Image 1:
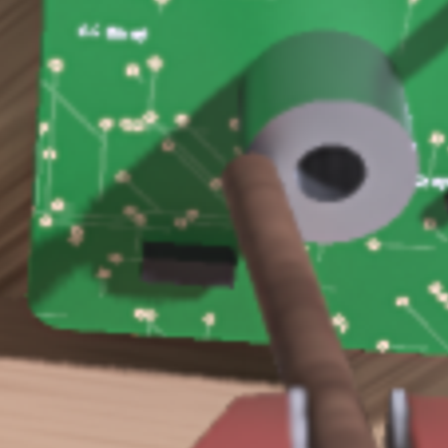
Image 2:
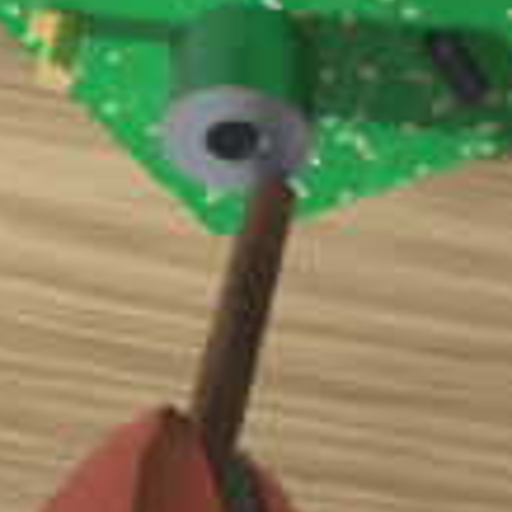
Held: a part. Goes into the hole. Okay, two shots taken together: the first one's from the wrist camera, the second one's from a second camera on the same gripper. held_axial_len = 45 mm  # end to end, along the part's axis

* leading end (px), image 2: (271, 194)
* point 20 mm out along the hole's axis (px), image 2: (219, 300)
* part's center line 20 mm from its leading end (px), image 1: (295, 315)
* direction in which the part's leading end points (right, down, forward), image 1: [-0.13, -0.51, 0.85]
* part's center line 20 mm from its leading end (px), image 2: (234, 340)
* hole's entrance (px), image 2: (235, 141)
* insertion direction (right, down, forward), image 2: [0.16, -0.77, 0.61]
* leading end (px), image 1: (249, 177)
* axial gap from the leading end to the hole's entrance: 2 mm
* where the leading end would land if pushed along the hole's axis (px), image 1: (248, 167)
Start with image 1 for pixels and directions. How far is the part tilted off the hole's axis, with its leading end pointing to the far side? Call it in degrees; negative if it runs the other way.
1
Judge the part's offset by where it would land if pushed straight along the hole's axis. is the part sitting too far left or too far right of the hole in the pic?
too far left
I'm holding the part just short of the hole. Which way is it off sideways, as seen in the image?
Left.
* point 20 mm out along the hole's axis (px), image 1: (349, 318)
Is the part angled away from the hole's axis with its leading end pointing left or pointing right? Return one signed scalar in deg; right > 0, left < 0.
-9
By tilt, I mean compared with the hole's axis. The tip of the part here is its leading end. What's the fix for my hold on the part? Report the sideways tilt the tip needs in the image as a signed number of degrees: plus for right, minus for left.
9°
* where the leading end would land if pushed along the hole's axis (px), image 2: (272, 182)
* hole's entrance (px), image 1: (330, 173)
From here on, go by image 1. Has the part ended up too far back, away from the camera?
No
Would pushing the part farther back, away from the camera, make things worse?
No
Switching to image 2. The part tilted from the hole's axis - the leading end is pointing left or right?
right
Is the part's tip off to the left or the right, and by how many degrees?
The right, 7°
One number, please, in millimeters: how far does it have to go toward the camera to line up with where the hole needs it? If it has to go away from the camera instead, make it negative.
+6 mm
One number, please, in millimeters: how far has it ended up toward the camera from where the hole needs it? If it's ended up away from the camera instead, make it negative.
-6 mm
